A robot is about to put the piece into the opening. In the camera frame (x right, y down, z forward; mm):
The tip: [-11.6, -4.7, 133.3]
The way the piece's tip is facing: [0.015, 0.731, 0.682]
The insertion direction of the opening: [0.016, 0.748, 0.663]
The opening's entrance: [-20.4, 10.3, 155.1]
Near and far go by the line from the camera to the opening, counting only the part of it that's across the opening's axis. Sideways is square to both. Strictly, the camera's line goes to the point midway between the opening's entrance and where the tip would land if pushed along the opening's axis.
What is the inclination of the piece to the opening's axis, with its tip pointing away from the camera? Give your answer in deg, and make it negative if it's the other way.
1.4
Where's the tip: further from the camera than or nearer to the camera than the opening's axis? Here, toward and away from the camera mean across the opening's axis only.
Nearer
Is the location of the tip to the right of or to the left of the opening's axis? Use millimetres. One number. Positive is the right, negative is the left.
8
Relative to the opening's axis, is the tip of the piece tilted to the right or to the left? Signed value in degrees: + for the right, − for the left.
0.2
